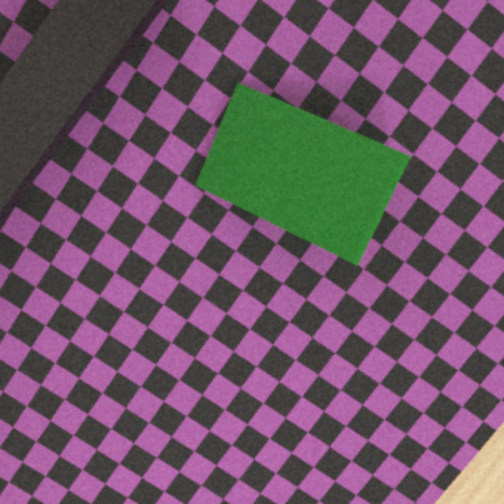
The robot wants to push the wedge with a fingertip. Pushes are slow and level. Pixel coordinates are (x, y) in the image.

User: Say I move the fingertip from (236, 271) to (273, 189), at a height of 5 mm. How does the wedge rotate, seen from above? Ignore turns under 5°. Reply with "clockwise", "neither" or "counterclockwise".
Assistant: clockwise

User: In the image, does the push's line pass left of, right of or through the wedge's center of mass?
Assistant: Left of it

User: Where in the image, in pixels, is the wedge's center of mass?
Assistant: (316, 180)

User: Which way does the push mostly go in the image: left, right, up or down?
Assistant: up
